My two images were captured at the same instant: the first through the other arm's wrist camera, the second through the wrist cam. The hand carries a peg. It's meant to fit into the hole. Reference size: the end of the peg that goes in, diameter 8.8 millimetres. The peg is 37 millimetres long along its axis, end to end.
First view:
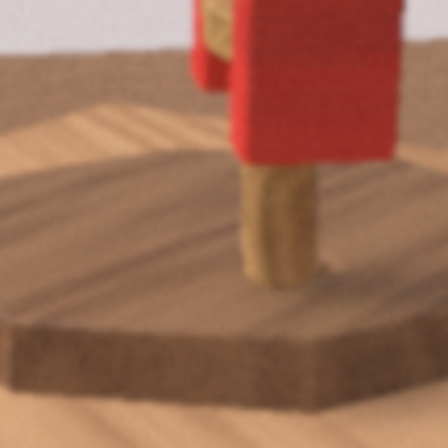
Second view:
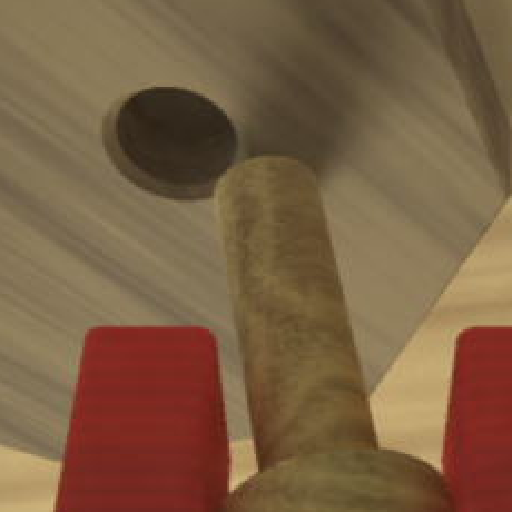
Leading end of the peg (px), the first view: [281, 273]
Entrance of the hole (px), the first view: [293, 262]
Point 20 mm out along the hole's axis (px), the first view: [293, 102]
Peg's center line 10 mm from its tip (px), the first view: [280, 200]
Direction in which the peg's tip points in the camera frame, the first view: [0.03, 0.85, 0.53]
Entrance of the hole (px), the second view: [174, 145]
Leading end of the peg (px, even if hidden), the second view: [264, 188]
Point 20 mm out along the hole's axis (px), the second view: [126, 327]
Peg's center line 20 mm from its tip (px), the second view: [303, 382]
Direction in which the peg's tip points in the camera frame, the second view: [-0.17, -0.83, 0.52]
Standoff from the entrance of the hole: 1.1 mm
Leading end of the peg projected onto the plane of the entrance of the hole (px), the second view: [266, 179]
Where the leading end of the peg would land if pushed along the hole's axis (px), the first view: [281, 282]
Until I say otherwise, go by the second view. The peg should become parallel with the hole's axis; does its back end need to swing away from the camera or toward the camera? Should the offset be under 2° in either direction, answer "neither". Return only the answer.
neither
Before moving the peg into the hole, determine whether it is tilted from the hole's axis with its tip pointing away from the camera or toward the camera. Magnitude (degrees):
0°
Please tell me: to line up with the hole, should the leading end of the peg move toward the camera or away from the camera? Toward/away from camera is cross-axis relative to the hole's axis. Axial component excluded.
Toward
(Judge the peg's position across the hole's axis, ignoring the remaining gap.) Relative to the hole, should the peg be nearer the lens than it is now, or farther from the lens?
Nearer
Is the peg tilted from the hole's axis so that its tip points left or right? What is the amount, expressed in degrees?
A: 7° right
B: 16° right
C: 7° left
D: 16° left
D
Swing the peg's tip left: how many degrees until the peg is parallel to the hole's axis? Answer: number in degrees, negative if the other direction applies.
-16
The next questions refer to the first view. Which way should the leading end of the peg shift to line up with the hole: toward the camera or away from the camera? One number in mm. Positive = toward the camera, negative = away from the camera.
-7.9
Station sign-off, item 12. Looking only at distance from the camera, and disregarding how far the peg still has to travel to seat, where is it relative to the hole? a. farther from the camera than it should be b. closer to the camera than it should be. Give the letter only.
b
